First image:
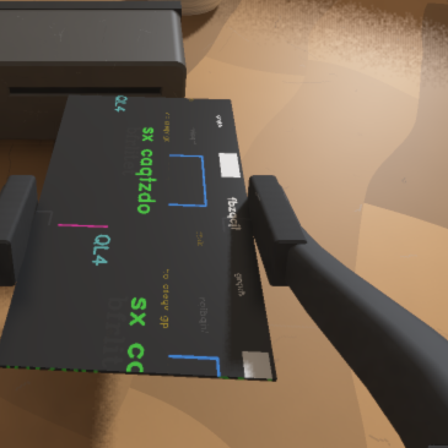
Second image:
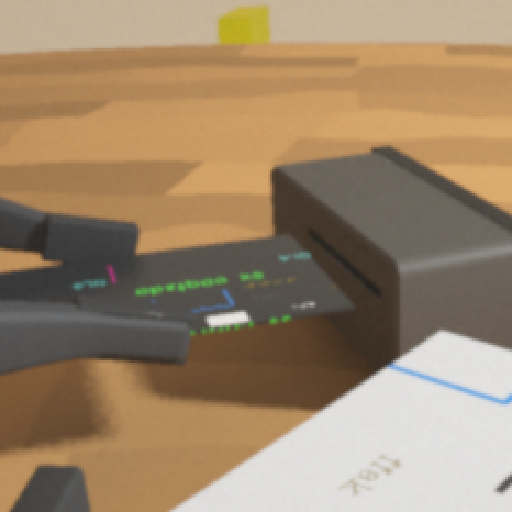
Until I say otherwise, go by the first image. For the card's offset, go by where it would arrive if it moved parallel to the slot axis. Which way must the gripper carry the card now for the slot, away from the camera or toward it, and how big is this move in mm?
Away from the camera, 11 mm.

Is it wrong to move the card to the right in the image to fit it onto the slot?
Yes

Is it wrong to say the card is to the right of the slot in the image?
No

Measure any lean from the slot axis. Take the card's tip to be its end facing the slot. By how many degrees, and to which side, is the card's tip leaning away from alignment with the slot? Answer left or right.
3 degrees, right
